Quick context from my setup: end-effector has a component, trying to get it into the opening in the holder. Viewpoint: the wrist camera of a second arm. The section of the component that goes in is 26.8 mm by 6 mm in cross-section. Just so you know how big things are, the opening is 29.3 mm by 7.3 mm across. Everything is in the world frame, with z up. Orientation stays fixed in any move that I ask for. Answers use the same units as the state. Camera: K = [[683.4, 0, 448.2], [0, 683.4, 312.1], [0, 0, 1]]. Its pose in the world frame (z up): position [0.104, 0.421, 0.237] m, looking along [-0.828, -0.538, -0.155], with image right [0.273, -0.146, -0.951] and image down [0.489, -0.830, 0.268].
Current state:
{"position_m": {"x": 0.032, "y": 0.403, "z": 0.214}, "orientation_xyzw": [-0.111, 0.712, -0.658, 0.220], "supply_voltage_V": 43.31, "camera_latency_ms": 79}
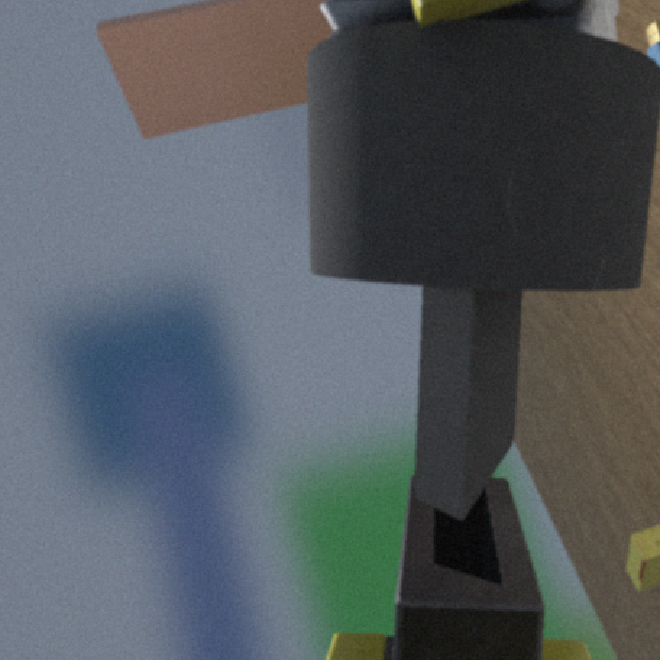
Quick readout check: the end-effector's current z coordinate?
0.214 m
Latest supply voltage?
43.31 V
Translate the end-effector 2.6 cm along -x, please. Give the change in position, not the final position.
{"x": -0.026, "y": 0.000, "z": 0.000}
